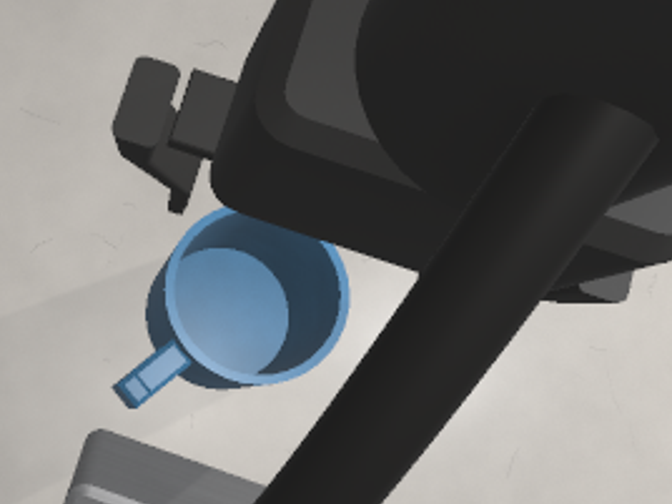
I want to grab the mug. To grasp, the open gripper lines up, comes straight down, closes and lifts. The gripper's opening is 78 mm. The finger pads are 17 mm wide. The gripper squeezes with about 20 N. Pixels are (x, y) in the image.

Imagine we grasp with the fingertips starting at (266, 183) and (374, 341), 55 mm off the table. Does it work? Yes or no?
No
